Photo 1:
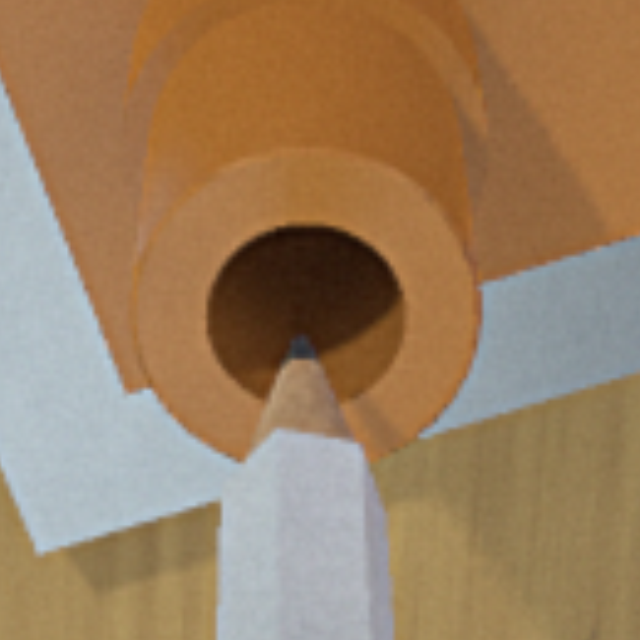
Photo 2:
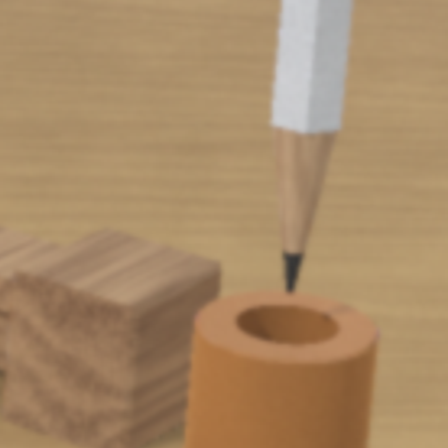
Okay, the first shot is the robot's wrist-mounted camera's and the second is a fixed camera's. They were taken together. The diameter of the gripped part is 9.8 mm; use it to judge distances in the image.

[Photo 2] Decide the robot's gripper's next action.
It's lined up and straight, so guide it straight in.
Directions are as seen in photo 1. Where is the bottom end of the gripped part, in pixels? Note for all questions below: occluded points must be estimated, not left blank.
(301, 343)
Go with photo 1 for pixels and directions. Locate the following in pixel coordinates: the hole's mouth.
(306, 318)
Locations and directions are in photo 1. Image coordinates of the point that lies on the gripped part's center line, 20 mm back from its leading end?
(303, 482)
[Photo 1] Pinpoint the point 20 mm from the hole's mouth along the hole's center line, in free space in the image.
(307, 451)
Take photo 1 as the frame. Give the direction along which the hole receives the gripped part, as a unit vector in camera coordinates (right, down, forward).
[0.00, -0.53, 0.85]
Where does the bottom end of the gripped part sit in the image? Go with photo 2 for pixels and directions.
(289, 292)
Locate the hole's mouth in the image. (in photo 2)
(287, 324)
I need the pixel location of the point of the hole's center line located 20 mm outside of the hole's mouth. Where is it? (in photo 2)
(301, 172)
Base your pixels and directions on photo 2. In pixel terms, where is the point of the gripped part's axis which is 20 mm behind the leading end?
(304, 139)
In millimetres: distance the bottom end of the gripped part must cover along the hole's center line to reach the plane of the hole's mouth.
4.4 mm
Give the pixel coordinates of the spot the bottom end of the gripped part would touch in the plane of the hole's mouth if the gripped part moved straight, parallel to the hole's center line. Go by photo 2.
(286, 325)
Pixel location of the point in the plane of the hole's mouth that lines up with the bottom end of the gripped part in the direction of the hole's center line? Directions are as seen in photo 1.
(301, 315)
